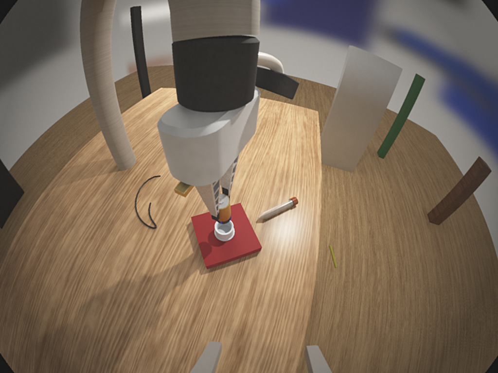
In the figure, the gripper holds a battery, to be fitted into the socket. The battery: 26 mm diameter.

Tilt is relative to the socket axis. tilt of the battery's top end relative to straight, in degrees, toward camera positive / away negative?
+4.8°

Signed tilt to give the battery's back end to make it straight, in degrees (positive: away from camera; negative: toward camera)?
+4.8°

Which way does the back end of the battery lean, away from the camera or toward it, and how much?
Toward the camera, 4.8 degrees.
